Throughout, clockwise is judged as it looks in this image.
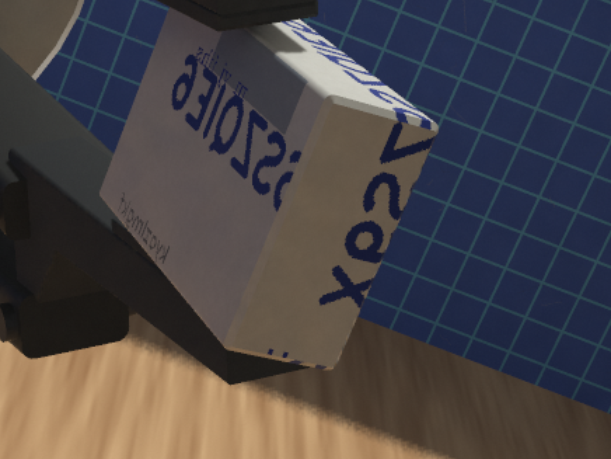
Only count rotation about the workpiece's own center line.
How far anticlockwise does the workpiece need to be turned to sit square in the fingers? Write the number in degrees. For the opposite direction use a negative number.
22
